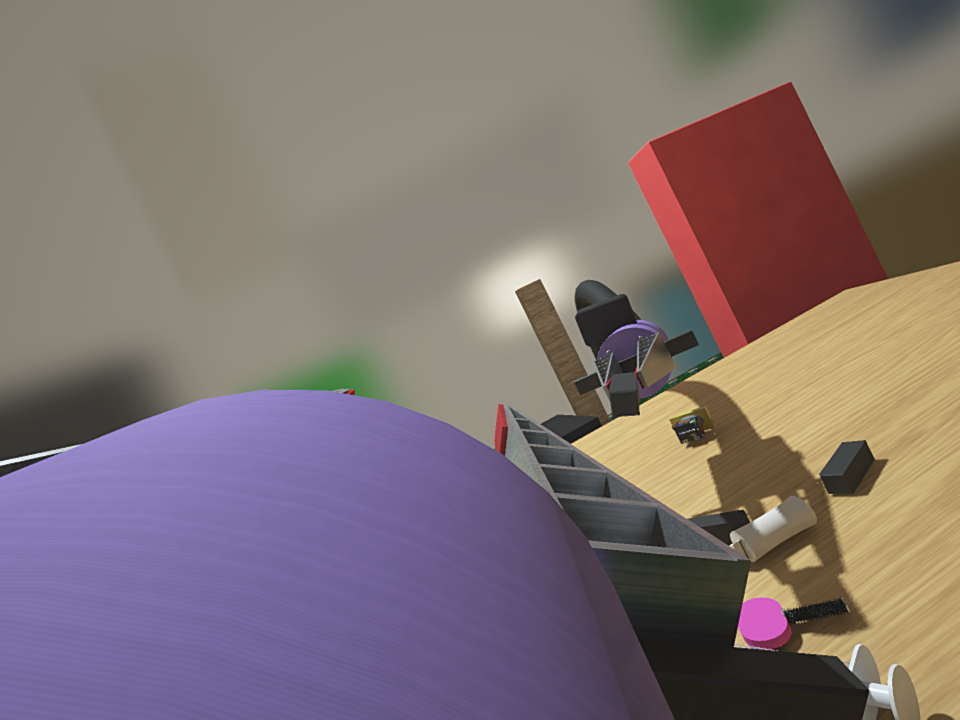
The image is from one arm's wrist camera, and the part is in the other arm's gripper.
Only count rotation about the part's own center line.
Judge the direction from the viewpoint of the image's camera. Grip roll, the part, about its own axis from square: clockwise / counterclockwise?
Clockwise
